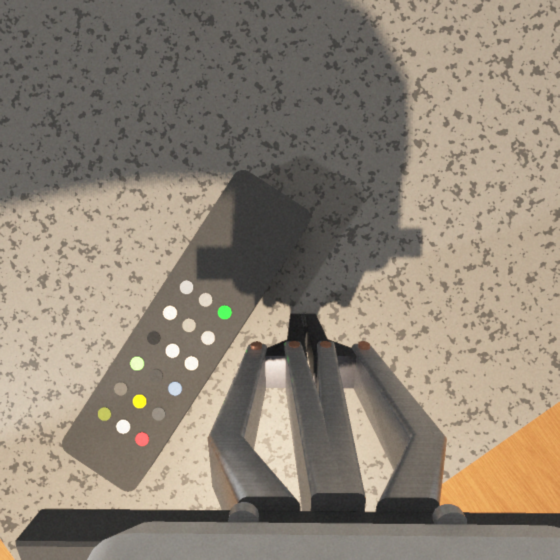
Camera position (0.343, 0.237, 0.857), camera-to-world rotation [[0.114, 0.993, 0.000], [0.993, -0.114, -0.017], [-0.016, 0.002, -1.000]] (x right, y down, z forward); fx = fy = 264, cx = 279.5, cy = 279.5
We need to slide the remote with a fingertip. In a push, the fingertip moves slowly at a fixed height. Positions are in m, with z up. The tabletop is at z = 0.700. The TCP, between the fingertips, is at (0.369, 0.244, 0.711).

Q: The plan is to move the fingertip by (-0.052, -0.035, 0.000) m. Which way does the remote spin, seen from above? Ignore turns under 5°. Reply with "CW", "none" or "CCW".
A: CCW

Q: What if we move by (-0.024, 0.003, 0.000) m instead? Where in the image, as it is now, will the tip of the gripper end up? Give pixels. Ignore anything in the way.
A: (303, 281)
